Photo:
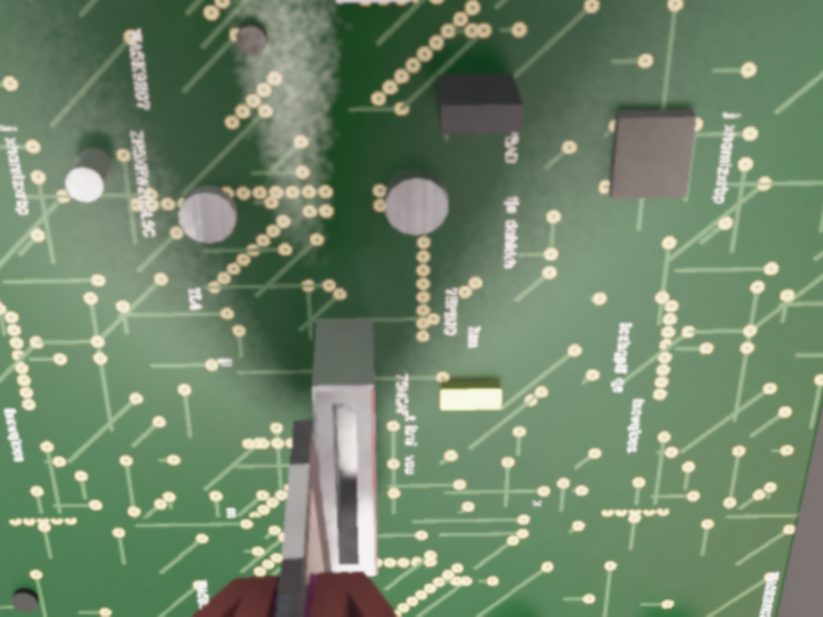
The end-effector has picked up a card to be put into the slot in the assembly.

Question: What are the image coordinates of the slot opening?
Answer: [346, 487]

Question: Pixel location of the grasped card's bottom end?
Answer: [314, 500]

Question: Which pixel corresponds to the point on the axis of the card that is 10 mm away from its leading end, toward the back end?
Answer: [310, 562]

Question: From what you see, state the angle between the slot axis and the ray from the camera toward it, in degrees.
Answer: 41.2°

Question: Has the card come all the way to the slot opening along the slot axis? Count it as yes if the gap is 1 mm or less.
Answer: Yes

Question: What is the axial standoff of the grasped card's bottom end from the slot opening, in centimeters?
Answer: 0.0 cm

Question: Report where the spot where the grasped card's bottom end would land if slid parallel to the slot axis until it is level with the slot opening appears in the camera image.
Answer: [314, 499]

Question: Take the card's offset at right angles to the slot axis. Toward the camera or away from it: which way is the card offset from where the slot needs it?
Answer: Away

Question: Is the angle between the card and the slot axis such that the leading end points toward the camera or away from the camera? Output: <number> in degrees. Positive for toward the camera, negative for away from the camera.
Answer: 0.0

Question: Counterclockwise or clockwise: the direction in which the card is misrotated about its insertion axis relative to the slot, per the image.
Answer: counterclockwise
